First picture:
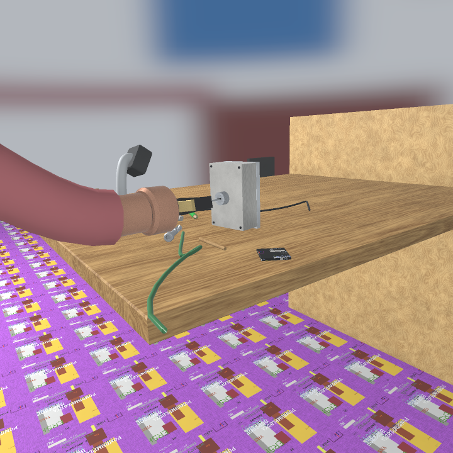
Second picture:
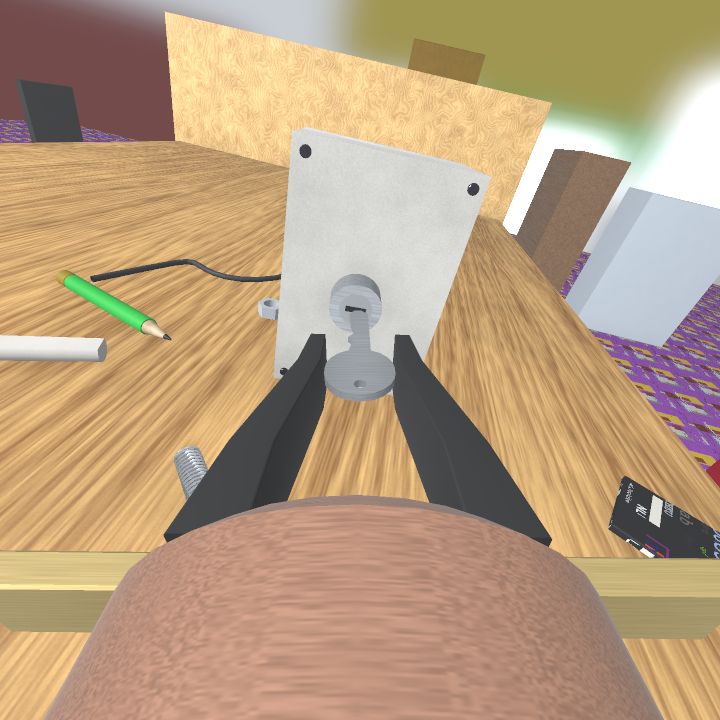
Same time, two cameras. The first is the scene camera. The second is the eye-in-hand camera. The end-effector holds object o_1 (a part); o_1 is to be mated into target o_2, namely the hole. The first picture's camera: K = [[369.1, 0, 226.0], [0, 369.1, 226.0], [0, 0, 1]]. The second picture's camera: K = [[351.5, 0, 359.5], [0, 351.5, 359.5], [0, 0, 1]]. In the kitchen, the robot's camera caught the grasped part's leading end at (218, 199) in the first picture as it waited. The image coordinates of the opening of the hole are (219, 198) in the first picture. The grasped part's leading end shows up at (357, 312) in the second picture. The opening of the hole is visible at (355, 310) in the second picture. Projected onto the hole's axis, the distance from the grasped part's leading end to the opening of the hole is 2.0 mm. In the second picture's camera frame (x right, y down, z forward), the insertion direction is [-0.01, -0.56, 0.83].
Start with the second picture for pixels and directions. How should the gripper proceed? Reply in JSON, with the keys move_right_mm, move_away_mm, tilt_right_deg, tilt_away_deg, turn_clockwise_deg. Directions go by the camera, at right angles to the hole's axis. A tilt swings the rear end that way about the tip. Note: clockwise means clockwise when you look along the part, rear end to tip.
{"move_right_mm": -0.9, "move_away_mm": -0.1, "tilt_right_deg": -1, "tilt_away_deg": -2, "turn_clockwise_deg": 11}
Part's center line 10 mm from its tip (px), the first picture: (215, 200)
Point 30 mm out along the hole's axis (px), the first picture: (207, 201)
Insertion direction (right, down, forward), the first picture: [0.68, -0.20, 0.70]
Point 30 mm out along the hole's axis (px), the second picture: (355, 346)
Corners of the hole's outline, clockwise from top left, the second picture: (345, 305), (366, 309), (365, 314), (344, 310)
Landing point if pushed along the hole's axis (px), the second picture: (357, 310)
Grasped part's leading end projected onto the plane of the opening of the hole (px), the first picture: (219, 198)
